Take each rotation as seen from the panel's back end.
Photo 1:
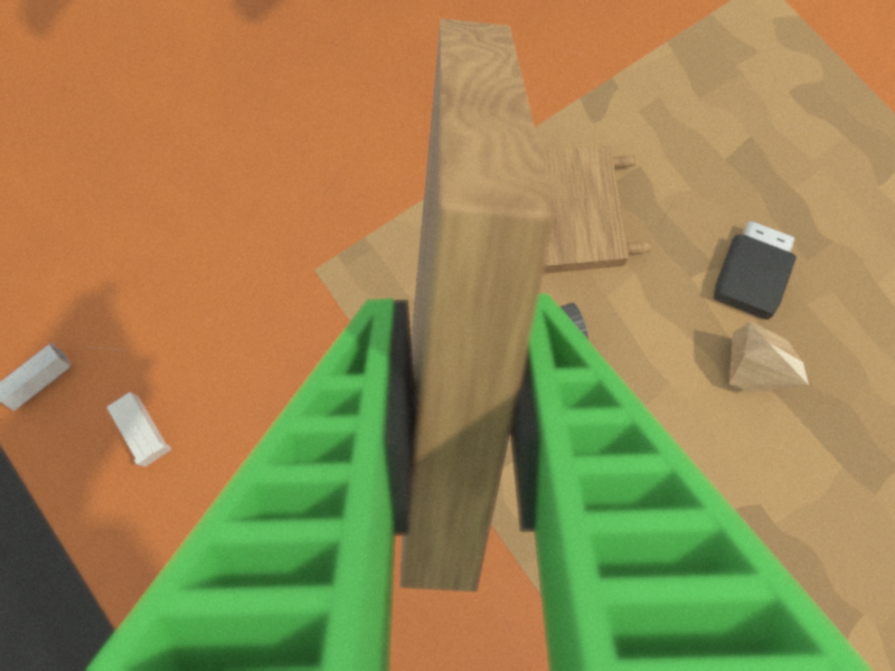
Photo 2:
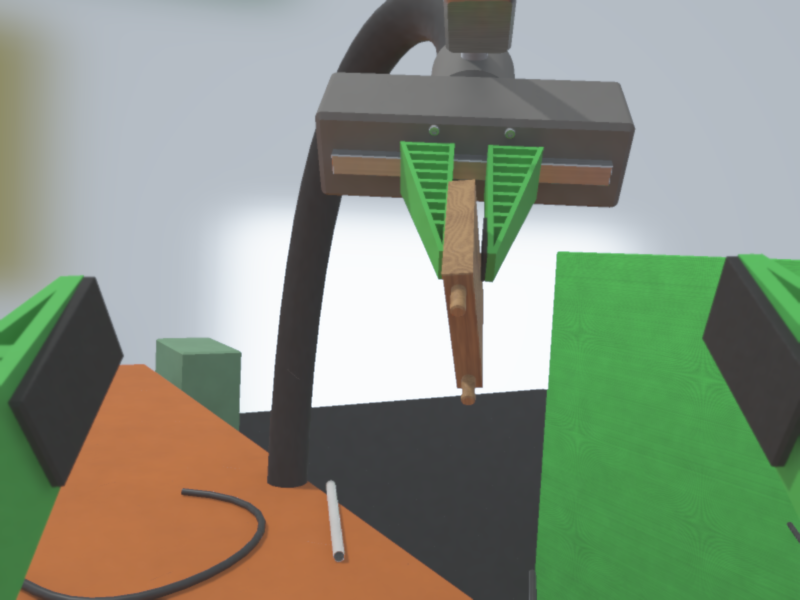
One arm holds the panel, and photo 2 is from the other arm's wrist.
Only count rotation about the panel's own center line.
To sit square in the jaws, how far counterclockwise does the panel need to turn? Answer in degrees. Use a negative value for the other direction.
+8
